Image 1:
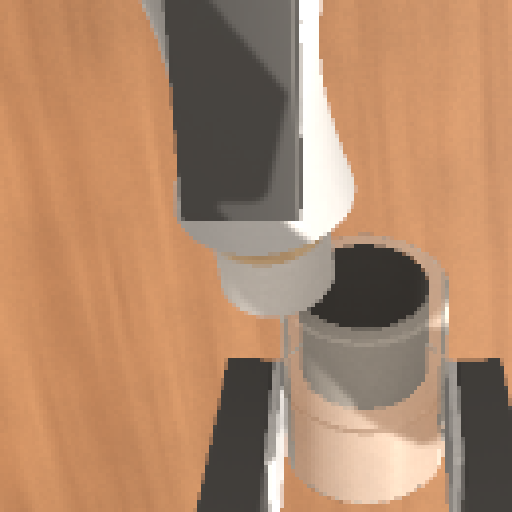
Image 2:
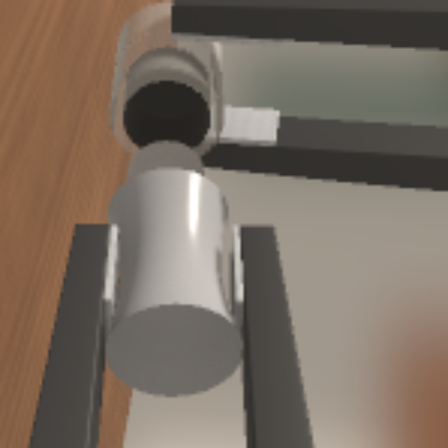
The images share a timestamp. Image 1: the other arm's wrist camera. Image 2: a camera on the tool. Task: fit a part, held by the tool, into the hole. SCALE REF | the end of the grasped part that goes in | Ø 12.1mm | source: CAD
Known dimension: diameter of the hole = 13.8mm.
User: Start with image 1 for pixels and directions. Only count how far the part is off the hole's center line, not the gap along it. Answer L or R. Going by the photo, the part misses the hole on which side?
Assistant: L

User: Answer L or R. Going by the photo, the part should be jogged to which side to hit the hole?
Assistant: R

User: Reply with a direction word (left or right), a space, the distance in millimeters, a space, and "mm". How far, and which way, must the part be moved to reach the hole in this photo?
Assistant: right 9.0 mm

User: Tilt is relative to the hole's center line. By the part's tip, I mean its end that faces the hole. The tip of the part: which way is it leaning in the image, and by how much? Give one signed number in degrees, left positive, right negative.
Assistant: -5°

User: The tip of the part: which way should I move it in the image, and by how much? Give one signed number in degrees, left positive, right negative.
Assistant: 5°

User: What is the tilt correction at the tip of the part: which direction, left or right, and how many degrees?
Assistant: Left, 5°
